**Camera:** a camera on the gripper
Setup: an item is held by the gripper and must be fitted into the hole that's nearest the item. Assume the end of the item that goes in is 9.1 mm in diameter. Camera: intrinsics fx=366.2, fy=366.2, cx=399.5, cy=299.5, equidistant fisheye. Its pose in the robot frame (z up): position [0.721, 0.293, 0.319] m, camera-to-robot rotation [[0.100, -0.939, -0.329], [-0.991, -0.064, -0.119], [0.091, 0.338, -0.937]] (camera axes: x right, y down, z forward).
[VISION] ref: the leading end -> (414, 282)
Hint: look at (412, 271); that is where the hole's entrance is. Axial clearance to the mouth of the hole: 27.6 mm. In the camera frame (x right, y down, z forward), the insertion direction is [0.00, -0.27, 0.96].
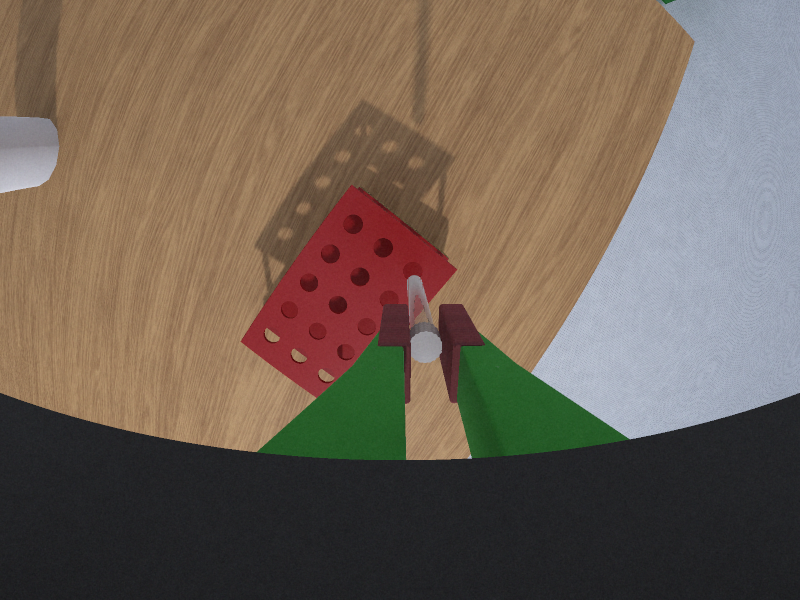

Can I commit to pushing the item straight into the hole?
Yes. It's lined up and straight, so push it straight in.
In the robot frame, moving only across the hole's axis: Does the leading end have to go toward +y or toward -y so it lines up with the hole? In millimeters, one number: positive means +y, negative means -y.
0.2
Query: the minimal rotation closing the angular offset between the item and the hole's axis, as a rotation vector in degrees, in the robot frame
[0, -1, 0]
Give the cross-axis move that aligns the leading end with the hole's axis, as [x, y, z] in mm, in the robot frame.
[1.2, 0.2, -0.1]
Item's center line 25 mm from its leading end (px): (416, 292)
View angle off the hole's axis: 11.3°
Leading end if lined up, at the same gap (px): (414, 280)
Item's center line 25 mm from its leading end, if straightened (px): (416, 293)
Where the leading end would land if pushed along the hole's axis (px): (412, 273)
